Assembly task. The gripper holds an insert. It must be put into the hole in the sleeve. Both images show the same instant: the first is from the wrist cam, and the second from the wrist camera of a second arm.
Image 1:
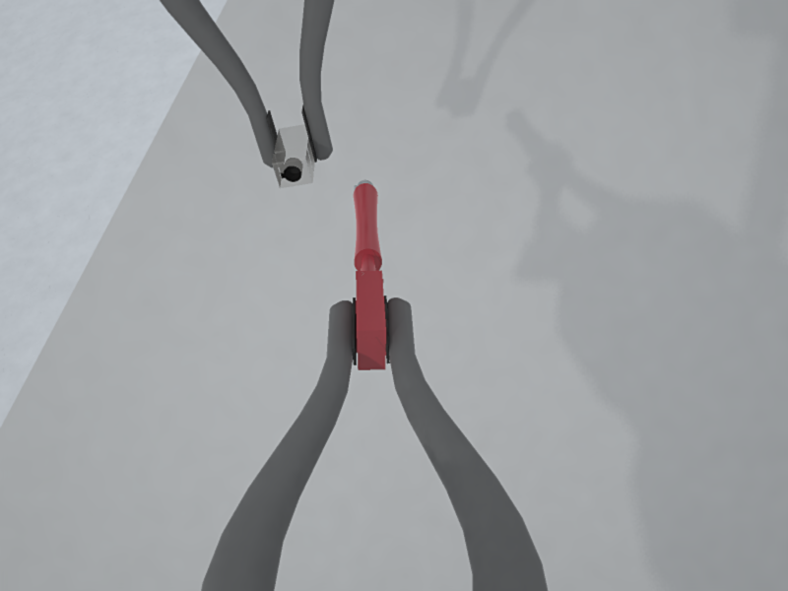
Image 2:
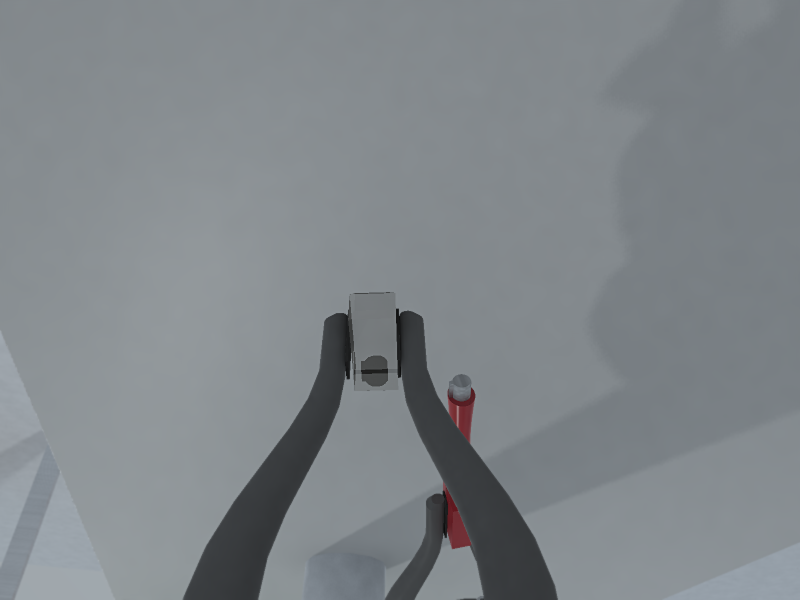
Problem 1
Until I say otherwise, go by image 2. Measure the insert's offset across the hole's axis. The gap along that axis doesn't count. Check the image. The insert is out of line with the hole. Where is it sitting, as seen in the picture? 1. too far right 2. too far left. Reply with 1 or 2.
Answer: 1
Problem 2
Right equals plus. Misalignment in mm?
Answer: 20.9 mm
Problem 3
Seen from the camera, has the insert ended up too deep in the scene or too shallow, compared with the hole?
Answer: Too deep
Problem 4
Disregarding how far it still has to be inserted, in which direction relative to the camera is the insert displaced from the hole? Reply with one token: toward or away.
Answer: away
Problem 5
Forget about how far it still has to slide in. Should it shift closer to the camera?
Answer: Yes
